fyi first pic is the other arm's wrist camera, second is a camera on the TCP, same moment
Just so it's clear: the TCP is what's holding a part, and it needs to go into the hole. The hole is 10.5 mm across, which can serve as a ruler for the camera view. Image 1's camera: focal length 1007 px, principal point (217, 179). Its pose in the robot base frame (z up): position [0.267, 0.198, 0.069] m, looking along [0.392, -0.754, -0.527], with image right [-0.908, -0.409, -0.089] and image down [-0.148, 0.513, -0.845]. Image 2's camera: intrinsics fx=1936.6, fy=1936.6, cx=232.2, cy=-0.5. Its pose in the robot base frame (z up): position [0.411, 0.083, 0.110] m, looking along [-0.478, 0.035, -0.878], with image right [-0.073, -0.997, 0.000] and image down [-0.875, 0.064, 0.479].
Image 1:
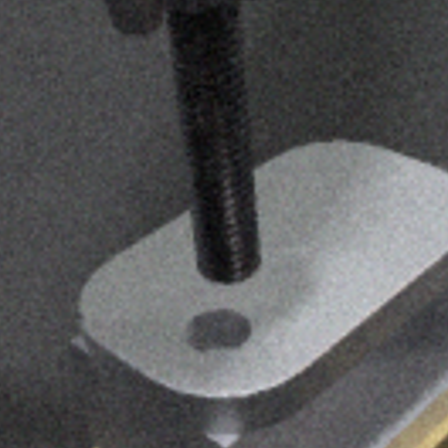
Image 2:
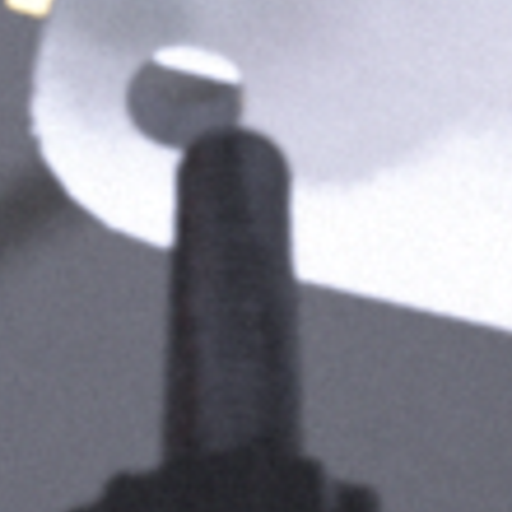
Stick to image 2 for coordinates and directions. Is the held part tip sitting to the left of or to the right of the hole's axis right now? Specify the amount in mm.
4.1 mm right
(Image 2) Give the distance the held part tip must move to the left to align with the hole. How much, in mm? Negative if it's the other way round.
4.1
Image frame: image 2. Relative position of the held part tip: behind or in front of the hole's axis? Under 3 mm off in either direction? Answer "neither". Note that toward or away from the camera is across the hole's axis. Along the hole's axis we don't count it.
neither
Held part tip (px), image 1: (229, 266)
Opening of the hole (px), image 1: (217, 331)
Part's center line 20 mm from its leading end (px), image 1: (217, 152)
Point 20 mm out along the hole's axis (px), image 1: (205, 224)
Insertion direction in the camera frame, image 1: [0.09, 0.85, 0.53]
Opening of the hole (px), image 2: (185, 101)
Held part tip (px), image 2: (232, 172)
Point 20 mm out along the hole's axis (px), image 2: (179, 237)
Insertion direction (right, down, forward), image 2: [0.00, -0.48, 0.88]
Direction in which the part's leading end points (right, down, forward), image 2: [0.00, -0.48, 0.88]
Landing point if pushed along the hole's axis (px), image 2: (232, 109)
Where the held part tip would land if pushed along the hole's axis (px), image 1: (234, 316)
